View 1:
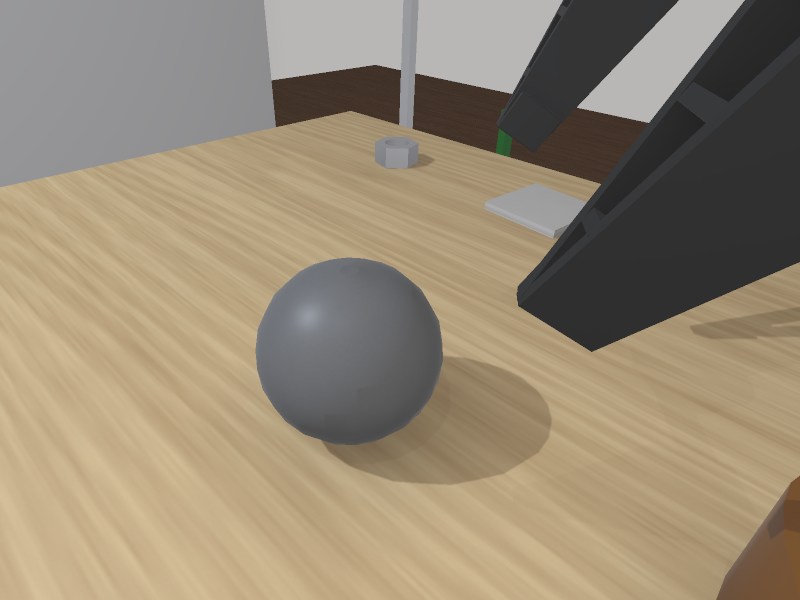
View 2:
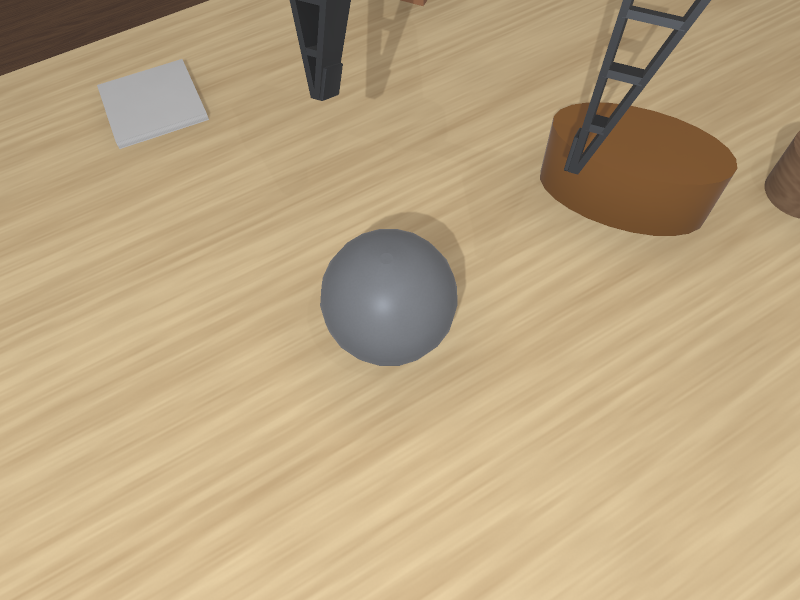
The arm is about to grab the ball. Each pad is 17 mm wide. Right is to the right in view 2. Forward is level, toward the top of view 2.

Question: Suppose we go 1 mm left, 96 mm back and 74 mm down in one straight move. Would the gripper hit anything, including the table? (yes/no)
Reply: yes
